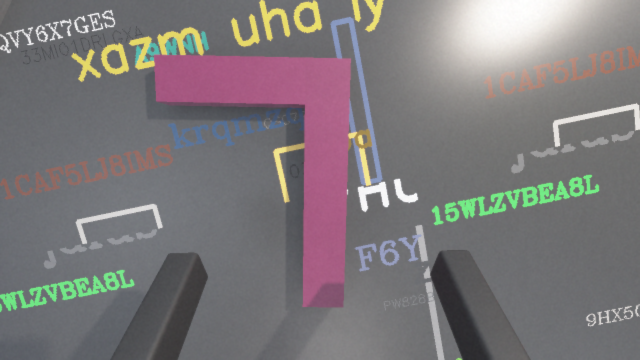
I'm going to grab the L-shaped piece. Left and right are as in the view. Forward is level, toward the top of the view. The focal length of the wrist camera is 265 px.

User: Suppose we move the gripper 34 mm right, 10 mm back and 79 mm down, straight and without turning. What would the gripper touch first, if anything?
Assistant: The table

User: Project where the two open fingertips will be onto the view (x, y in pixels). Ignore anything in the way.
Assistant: (307, 228) and (432, 226)

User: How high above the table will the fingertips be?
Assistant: -27 mm

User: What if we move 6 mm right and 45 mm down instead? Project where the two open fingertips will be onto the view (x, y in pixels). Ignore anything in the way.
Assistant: (250, 228) and (407, 227)

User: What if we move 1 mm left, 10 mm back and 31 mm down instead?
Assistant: (230, 257) and (404, 256)
